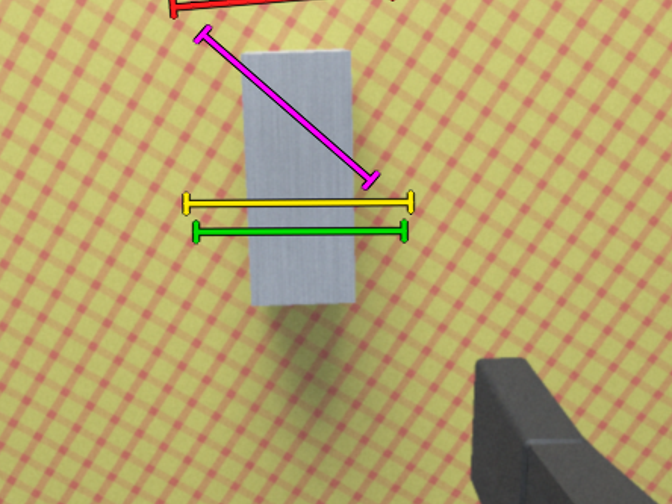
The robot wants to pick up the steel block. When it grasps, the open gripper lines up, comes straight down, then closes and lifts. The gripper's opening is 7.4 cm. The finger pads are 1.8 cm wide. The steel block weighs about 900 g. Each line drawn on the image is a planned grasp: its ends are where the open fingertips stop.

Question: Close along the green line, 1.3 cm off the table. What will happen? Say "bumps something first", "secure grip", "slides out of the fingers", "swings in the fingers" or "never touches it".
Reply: secure grip
